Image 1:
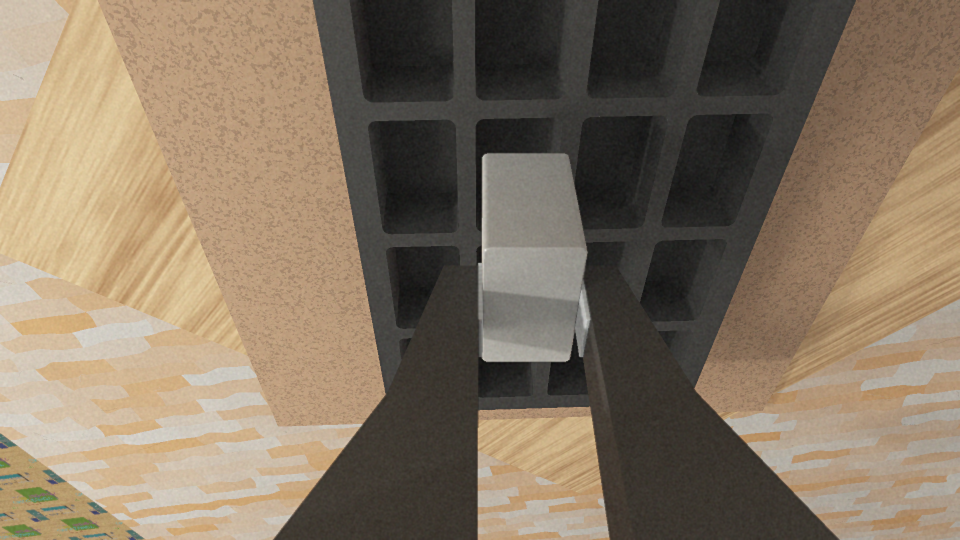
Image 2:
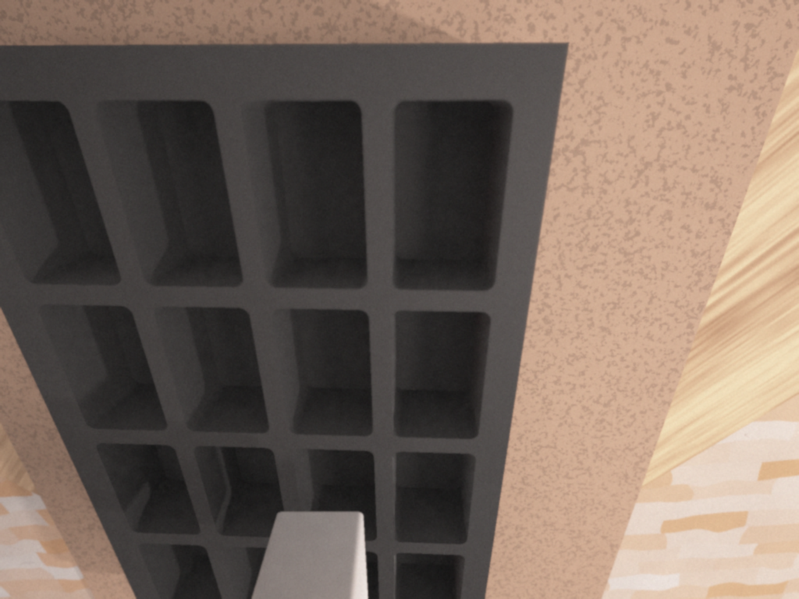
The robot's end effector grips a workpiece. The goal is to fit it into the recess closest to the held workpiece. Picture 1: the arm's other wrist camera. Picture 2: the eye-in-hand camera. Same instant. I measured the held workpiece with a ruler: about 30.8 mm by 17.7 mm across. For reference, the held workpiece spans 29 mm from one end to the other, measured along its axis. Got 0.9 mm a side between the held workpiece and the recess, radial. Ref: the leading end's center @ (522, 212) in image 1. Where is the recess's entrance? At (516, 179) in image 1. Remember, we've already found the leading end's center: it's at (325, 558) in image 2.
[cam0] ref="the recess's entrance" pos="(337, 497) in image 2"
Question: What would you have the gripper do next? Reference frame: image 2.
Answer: Swing the workpiece's back end 2° left, pivoting on its leading end. Move the workpiece 1.1 mm closer to the camera. Then push it straight in.
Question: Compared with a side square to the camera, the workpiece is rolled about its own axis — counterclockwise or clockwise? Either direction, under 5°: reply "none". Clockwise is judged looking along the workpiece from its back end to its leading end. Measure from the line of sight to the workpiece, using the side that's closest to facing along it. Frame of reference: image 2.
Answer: counterclockwise
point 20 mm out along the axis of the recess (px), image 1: (523, 232)
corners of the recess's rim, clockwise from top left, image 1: (475, 119), (563, 117), (551, 230), (476, 232)
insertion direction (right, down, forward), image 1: [-0.04, -0.69, 0.72]
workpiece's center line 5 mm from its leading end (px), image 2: (321, 582)
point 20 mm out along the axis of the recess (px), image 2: (320, 581)
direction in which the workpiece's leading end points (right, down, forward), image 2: [0.00, -0.43, 0.90]
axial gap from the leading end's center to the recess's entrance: 14.5 mm
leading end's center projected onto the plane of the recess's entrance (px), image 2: (337, 501)
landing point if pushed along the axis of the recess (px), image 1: (516, 175)
